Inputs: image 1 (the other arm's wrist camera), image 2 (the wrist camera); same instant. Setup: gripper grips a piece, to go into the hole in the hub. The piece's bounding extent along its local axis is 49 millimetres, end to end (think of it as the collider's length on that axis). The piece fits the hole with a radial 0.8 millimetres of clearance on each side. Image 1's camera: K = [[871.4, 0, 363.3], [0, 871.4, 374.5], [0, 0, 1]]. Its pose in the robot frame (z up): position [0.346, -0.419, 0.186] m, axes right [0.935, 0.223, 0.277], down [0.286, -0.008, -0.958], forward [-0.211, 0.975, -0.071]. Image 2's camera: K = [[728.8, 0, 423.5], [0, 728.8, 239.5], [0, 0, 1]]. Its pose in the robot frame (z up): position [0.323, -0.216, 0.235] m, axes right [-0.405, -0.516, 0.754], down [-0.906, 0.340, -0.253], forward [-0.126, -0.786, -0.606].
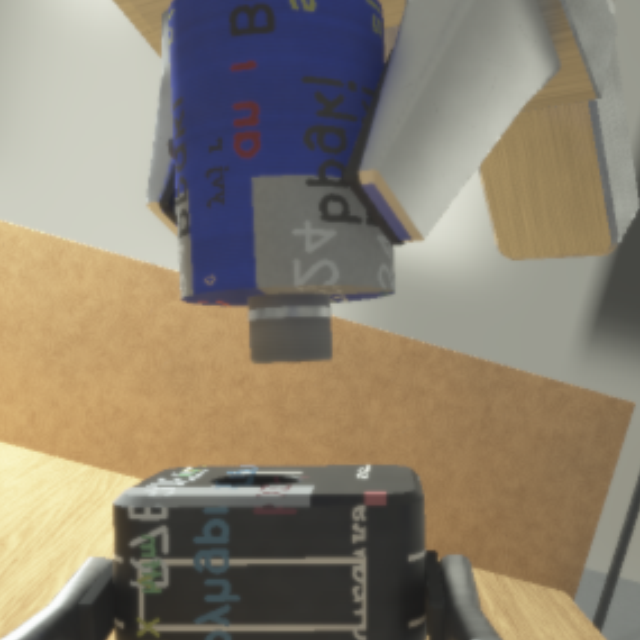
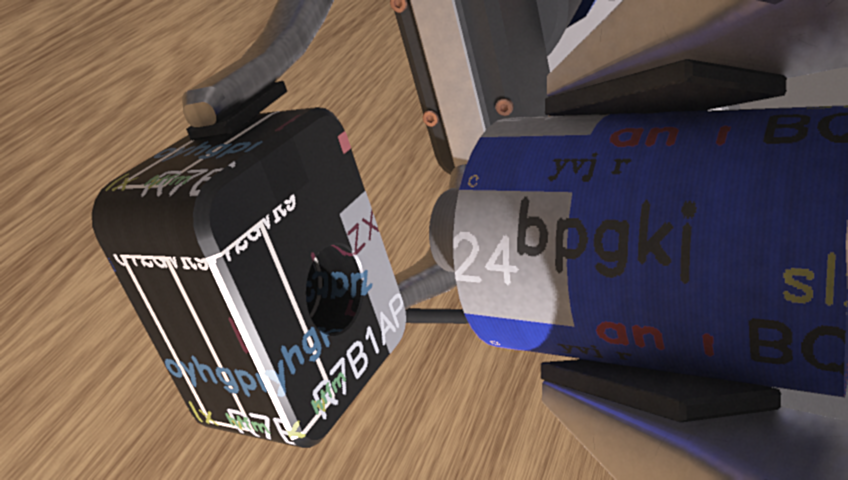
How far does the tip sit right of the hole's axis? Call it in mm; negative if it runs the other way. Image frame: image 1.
5.5

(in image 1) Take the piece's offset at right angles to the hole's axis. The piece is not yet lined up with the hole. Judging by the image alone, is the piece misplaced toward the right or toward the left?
Toward the right

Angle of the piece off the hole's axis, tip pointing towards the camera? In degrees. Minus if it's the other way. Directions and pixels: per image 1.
1

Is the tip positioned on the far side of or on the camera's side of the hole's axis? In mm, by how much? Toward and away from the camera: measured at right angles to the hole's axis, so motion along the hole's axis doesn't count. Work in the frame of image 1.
Camera's side, 7.8 mm

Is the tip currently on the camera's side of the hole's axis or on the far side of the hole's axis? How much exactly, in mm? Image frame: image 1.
Camera's side, 7.8 mm

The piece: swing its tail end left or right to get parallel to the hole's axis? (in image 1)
Right

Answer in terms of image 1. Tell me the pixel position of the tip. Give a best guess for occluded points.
(291, 361)

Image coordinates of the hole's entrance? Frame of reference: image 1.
(256, 480)

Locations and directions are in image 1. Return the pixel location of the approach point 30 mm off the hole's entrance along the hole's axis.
(253, 282)

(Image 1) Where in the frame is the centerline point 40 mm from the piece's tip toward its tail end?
(279, 83)

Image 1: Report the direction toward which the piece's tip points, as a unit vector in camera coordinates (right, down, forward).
[0.04, 1.00, 0.00]

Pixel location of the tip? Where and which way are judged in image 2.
(449, 229)

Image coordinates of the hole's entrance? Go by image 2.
(336, 289)

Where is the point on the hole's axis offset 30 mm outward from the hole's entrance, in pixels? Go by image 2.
(519, 301)

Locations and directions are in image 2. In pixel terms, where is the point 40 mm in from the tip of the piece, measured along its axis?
(758, 246)

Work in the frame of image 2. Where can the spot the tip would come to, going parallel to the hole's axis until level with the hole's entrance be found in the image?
(348, 228)

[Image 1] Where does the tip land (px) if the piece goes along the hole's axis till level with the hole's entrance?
(293, 486)

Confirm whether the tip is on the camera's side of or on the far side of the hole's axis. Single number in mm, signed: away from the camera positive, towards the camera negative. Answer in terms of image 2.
2.3

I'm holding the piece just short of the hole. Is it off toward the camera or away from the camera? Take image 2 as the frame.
It's off away from the camera.
